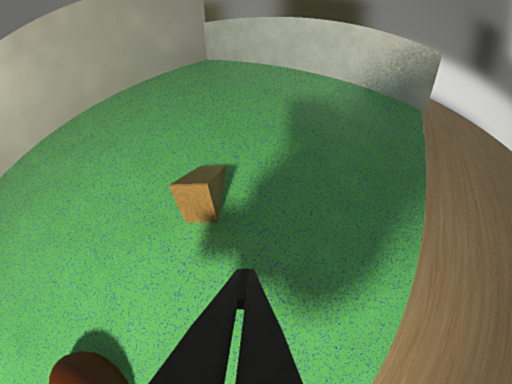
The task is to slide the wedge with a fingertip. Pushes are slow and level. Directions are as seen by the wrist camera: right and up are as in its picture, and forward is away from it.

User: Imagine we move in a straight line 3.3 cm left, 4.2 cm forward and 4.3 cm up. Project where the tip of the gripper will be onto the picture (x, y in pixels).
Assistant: (209, 205)

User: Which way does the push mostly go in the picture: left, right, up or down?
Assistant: up

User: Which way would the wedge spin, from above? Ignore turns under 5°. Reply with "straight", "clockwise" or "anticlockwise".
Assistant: straight
